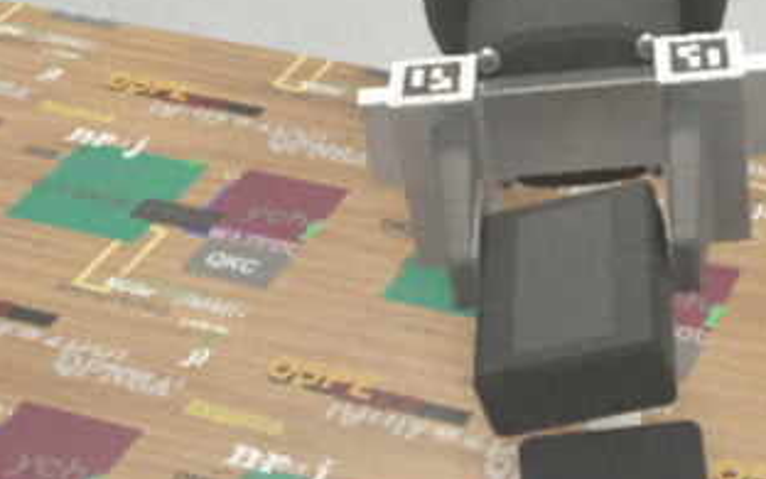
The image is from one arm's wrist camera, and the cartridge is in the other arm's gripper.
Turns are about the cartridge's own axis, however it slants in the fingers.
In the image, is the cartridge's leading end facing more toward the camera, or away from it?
toward
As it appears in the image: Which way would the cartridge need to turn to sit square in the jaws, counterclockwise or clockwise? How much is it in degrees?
clockwise, 10°
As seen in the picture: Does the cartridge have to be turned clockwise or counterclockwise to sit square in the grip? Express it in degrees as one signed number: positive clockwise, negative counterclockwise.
10
